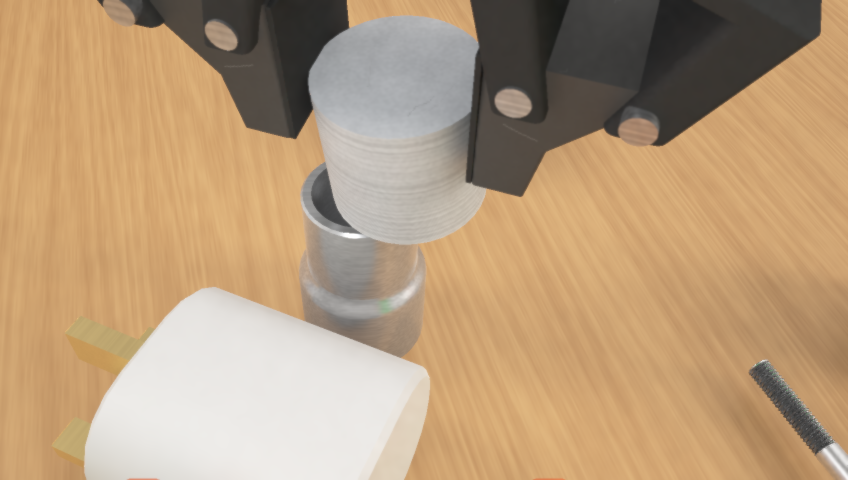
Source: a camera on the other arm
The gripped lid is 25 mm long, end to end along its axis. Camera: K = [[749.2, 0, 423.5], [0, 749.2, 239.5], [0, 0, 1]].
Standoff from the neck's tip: 4 mm
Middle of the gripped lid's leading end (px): (409, 183)
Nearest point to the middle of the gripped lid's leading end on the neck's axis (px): (360, 175)
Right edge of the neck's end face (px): (418, 192)
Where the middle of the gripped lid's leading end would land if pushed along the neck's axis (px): (409, 199)
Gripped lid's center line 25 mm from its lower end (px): (399, 73)
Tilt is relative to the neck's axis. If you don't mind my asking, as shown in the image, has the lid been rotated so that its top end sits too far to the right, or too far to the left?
Its top end sits 5° too far to the left.
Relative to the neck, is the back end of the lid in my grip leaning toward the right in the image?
No
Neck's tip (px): (360, 191)
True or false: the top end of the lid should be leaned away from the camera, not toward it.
True
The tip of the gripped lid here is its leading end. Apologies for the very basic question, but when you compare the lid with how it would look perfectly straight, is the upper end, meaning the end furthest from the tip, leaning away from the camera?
No
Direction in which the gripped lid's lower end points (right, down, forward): [0.05, 0.59, 0.81]
